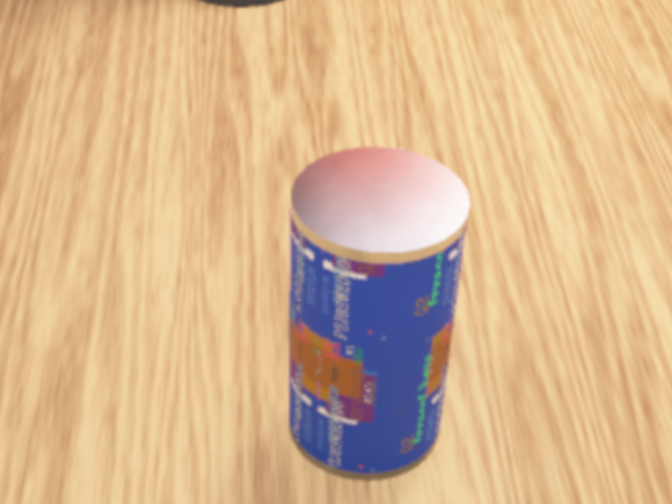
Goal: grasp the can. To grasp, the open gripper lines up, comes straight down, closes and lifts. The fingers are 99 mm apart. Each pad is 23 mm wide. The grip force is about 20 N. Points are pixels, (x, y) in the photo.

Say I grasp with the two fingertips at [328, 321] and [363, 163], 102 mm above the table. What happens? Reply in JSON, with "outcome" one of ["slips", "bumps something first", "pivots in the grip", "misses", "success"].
{"outcome": "success"}
